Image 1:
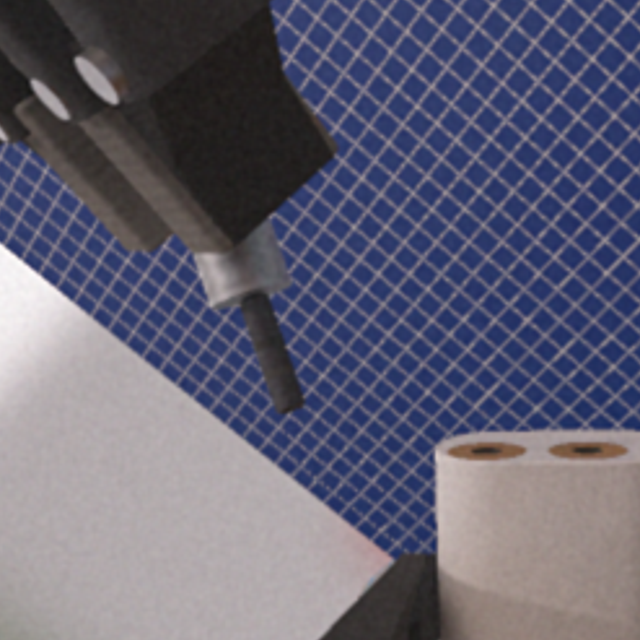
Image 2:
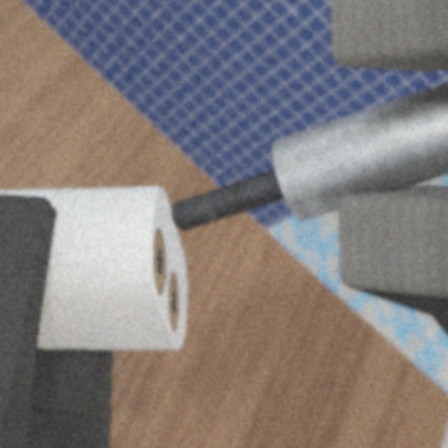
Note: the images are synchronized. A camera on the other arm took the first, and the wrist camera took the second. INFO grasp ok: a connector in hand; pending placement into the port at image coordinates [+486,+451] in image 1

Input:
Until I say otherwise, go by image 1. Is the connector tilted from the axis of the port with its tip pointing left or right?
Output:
Right

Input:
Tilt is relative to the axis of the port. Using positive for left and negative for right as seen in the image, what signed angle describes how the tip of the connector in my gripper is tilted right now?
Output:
-18°

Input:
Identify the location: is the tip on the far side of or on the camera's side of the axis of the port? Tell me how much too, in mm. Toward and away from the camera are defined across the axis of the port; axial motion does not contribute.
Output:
Camera's side, 3.5 mm

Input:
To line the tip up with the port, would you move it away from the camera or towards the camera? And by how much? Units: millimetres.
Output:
Away, 3.5 mm

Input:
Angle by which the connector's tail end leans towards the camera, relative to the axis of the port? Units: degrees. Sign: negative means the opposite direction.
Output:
-9

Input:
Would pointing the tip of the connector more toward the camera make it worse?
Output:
Yes

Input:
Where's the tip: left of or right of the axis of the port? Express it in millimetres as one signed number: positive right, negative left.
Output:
-22.6
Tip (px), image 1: (292, 411)
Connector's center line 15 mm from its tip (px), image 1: (249, 287)
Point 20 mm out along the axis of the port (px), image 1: (484, 286)
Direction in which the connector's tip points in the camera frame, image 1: [0.33, 0.94, -0.01]
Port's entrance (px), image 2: (159, 261)
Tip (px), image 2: (176, 217)
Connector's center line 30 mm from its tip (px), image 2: (428, 134)
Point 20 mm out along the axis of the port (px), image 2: (300, 258)
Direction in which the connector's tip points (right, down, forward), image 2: [-0.93, 0.31, 0.21]
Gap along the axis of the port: 6.4 mm
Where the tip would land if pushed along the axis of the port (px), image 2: (121, 219)
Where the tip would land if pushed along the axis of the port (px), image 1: (294, 466)
